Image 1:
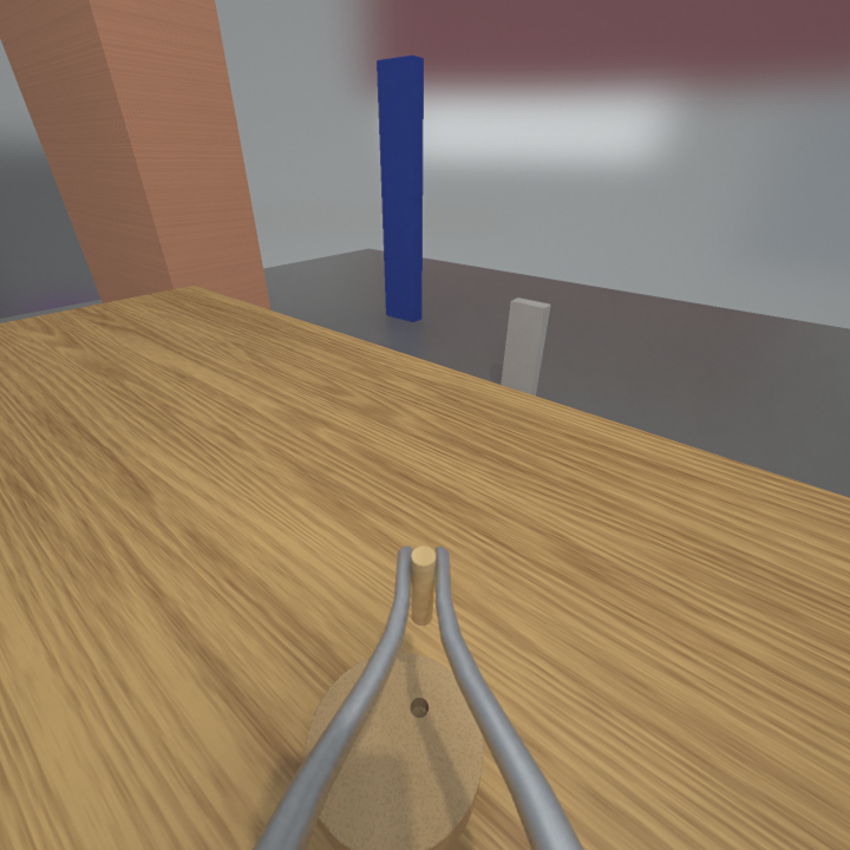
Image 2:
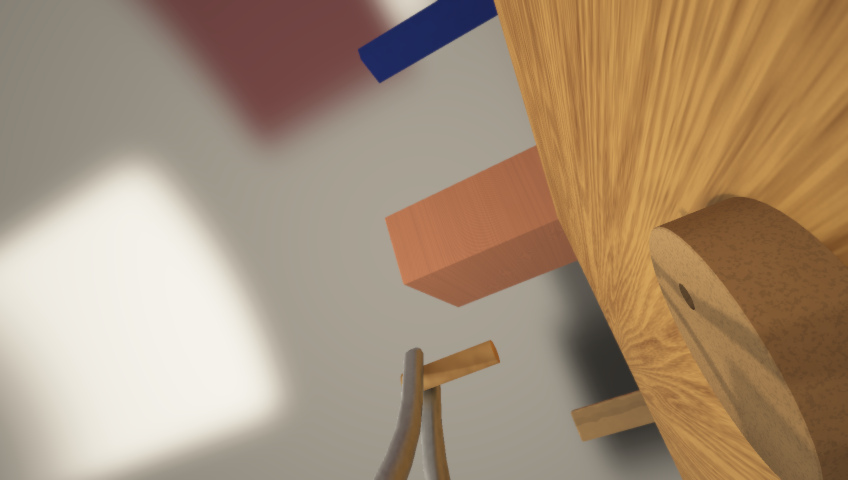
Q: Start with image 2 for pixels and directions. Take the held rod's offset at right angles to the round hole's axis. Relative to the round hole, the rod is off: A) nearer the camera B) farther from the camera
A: B

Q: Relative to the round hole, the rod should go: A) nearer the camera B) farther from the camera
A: A

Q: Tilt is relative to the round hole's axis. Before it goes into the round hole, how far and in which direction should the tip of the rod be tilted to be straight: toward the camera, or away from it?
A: 2° toward the camera

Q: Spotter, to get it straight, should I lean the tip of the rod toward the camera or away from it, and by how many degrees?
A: Toward the camera, 2°

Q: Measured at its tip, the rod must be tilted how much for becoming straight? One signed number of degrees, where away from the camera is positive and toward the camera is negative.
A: -2°

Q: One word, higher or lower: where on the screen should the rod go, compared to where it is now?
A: lower

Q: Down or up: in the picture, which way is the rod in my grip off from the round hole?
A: up
